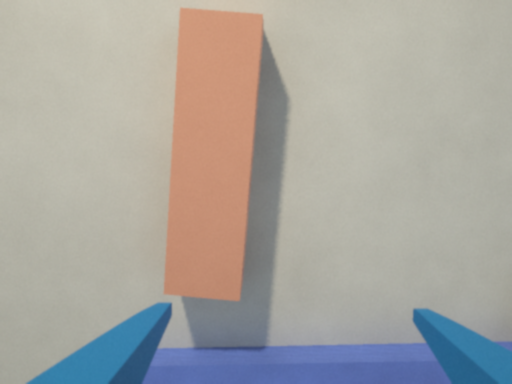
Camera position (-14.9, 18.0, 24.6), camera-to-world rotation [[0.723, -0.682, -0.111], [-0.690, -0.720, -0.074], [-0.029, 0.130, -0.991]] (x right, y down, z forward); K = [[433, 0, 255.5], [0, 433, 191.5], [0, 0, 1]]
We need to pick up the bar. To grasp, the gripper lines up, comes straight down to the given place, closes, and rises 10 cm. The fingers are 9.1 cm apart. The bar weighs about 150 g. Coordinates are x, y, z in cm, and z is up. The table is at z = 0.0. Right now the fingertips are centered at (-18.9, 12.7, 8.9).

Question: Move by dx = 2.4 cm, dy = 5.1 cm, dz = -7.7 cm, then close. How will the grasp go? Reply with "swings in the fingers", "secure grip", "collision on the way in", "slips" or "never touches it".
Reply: secure grip

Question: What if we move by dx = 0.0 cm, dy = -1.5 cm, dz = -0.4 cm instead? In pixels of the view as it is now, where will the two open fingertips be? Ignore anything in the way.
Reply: (200, 330) and (434, 336)

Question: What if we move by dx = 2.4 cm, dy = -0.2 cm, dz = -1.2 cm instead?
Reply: (223, 260) and (451, 265)
